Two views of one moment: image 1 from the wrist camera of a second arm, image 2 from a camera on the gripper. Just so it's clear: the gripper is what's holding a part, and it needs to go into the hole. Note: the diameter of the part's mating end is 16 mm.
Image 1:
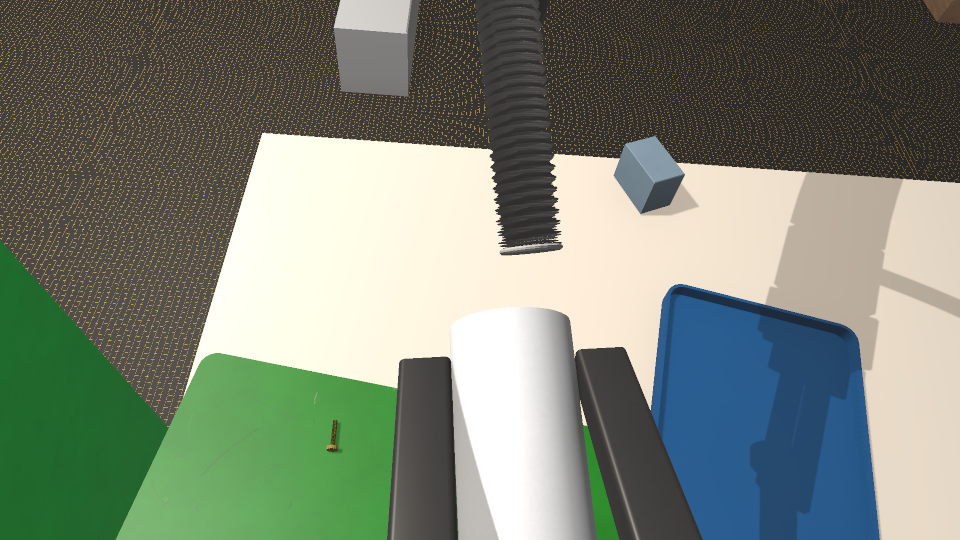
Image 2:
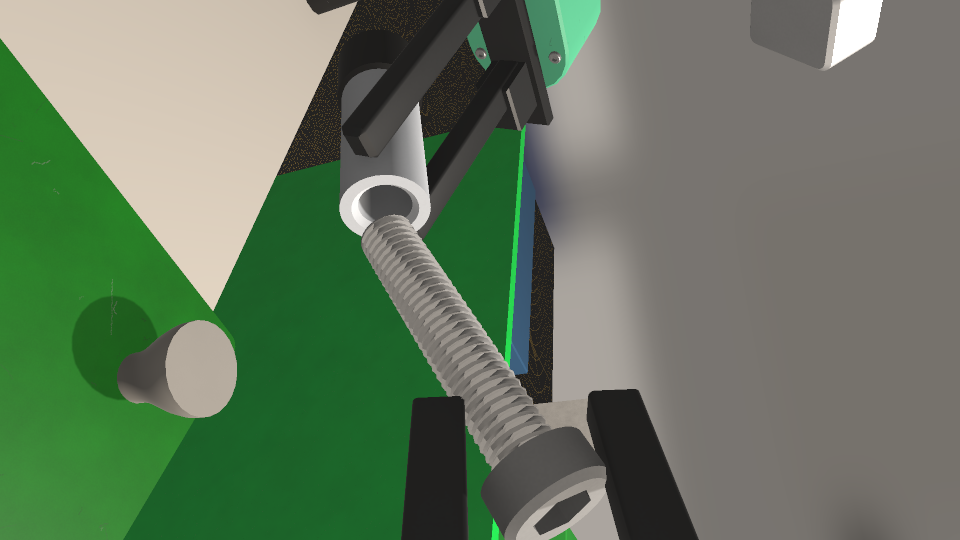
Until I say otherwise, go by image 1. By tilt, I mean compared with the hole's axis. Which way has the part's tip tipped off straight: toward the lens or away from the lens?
Away from the lens, by 21.1°.
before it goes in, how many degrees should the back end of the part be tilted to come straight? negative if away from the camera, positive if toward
-21.1°
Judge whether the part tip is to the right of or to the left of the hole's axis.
right
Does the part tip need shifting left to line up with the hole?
yes
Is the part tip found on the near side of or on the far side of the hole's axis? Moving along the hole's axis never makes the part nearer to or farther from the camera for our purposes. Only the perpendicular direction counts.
near side
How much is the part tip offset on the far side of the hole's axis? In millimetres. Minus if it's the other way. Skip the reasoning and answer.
-1.4
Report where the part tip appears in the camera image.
[531, 252]
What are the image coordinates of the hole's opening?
[509, 327]
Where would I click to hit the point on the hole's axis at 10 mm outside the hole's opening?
[506, 287]
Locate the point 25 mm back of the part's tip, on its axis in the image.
[521, 150]
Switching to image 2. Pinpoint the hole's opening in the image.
[385, 209]
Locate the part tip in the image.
[385, 235]
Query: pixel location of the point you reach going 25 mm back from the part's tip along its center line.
[422, 292]
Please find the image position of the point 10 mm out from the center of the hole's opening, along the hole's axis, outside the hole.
[386, 232]
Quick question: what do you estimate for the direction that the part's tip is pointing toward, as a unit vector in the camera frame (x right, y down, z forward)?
[-0.47, -0.63, 0.61]
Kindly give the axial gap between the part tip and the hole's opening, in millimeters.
18.0
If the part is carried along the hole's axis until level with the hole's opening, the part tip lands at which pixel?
[383, 193]
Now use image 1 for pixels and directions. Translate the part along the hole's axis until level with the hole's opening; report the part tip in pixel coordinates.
[538, 323]
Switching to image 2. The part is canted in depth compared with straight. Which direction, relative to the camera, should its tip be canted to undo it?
Toward the camera
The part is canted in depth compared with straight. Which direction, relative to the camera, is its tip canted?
Away from the camera
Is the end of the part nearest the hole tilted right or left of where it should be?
left
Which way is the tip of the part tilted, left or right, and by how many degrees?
Left, 20.5 degrees
